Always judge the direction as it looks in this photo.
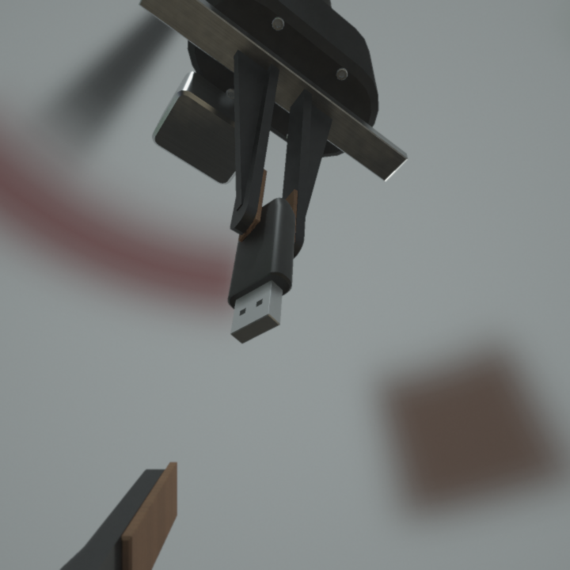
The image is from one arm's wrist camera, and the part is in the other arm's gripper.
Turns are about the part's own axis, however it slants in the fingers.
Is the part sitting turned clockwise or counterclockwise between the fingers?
Clockwise

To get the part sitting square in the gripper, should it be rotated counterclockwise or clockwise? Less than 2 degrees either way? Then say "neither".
Counterclockwise
